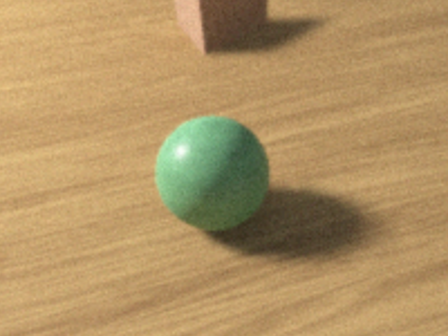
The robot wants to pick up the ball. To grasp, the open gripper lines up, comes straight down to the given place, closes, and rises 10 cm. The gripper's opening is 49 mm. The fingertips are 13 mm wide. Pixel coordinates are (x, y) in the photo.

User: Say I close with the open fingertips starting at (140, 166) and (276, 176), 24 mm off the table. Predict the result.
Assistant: It's held firmly, and lifts cleanly.
